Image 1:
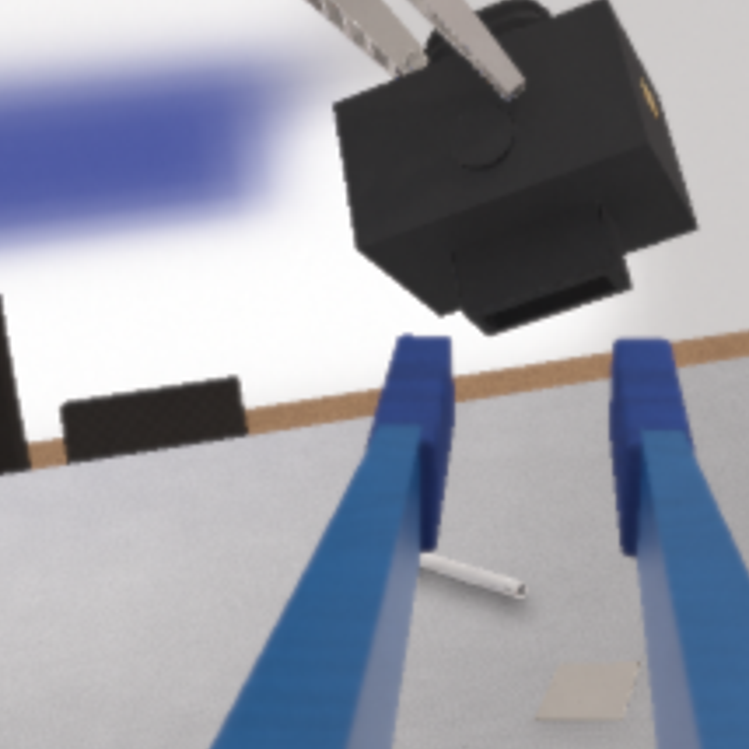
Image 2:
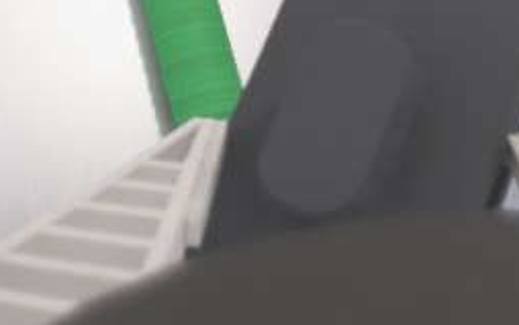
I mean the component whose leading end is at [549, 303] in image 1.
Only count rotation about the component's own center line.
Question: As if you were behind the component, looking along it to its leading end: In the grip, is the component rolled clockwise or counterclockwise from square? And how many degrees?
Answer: clockwise, 19 degrees
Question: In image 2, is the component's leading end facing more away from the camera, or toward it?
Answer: away
